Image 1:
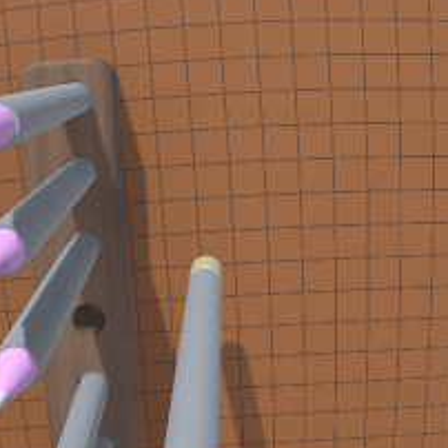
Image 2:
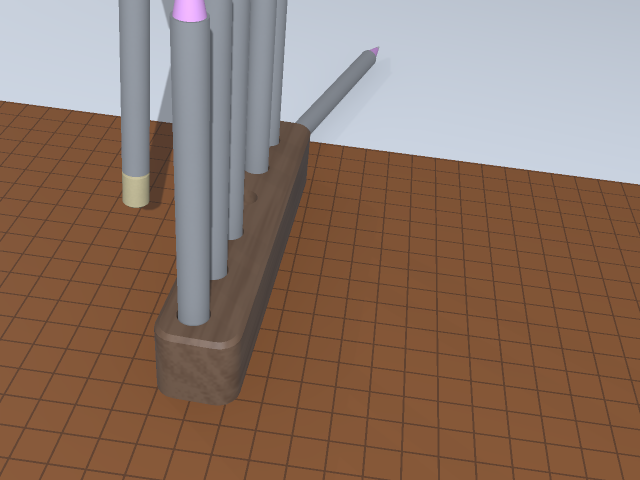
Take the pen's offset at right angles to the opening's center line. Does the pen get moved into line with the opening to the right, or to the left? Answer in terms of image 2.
right
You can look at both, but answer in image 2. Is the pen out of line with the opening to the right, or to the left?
left
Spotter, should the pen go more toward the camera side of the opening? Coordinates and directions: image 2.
No
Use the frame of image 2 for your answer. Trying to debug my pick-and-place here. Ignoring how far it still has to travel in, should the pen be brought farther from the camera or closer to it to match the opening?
Farther
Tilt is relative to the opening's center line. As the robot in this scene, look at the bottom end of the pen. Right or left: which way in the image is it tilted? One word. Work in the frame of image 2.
left
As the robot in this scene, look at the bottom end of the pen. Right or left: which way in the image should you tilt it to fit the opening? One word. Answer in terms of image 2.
right
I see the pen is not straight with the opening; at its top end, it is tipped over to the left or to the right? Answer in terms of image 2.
It is tipped to the right.
